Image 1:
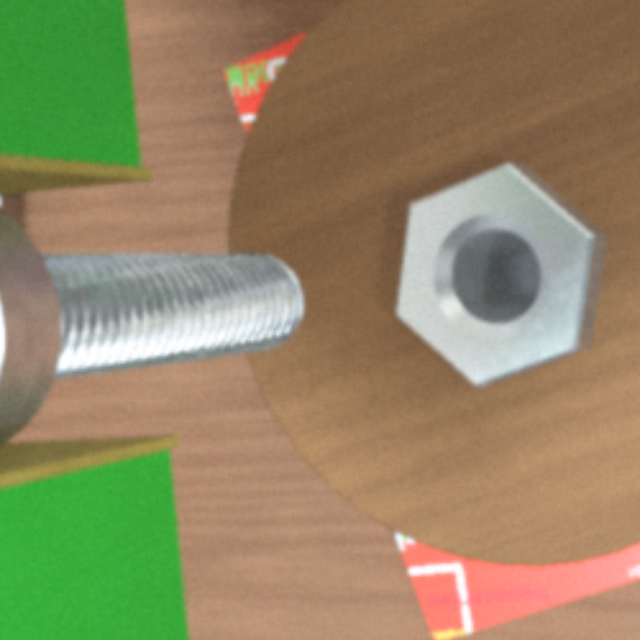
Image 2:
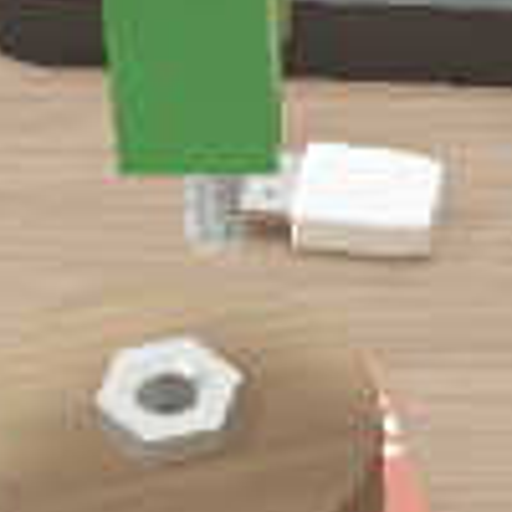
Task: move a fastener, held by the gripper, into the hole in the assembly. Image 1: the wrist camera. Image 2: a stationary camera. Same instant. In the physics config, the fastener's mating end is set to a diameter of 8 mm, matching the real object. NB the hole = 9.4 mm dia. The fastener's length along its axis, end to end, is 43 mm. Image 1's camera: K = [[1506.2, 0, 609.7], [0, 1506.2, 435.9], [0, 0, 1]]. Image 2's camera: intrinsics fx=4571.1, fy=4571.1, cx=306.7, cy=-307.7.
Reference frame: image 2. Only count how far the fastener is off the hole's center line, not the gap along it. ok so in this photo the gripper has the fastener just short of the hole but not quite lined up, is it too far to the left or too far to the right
too far to the right
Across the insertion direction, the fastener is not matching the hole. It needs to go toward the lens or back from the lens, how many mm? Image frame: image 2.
Back from the lens, 0.7 mm.
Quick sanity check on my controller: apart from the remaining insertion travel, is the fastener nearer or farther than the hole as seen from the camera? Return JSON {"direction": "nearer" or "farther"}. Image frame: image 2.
{"direction": "nearer"}
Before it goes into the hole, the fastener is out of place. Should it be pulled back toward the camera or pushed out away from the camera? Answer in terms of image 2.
Pushed out
